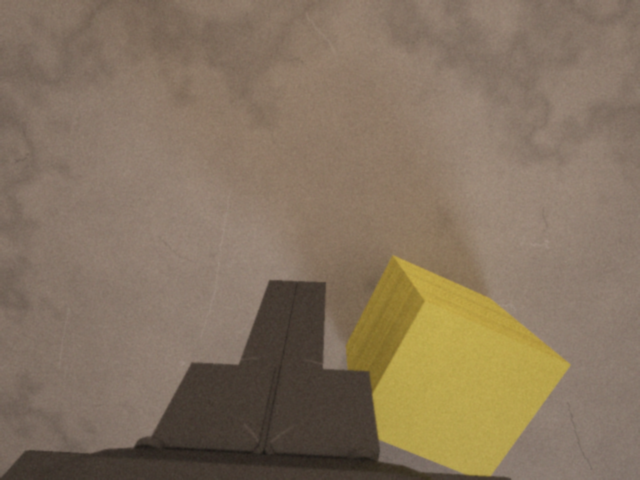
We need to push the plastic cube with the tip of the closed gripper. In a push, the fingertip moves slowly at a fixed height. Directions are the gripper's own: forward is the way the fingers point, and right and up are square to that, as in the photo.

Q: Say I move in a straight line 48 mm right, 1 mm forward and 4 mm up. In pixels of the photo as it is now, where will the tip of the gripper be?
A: (426, 298)

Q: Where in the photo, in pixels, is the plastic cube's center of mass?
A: (432, 353)

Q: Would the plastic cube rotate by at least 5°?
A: Yes.
